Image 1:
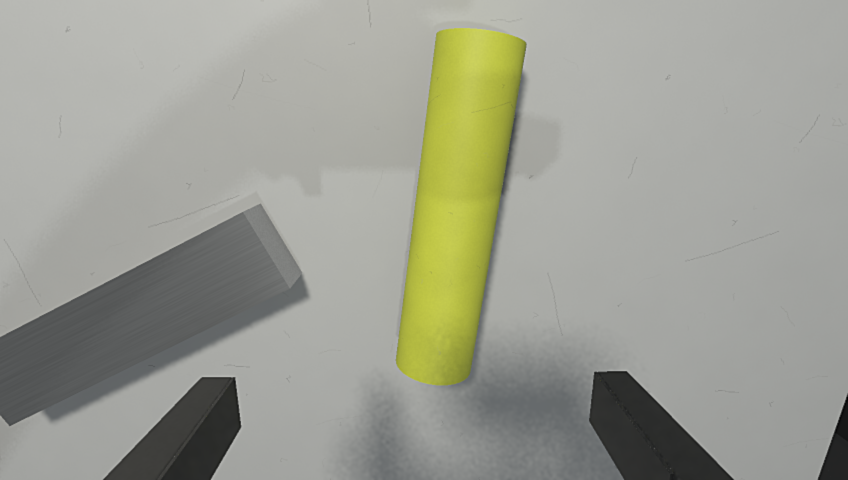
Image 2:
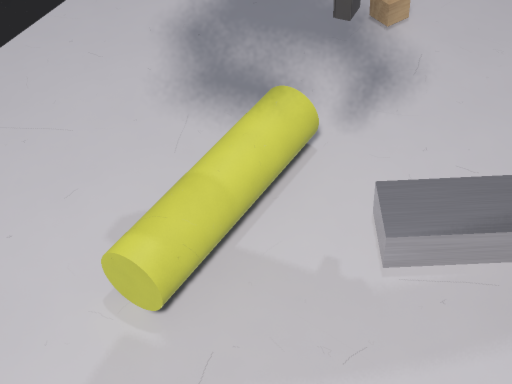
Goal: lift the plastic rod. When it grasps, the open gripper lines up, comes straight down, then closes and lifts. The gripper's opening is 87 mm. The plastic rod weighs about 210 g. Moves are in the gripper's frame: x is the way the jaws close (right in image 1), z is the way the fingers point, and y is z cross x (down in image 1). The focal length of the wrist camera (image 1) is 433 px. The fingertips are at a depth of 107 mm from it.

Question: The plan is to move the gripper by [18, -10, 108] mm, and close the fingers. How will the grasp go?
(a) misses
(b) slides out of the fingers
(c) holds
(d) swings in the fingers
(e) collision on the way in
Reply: b

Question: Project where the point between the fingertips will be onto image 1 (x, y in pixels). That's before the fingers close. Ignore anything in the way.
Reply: [451, 247]

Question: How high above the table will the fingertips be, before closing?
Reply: 35 mm

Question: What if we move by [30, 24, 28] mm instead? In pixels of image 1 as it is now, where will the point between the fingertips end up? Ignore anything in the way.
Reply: [508, 411]

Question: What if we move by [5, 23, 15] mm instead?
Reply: [433, 435]

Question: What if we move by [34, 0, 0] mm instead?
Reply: [551, 397]

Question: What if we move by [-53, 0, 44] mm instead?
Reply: [261, 324]

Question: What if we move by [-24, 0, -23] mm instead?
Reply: [292, 471]

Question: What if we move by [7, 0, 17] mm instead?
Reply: [441, 362]

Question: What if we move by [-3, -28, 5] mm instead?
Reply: [401, 284]
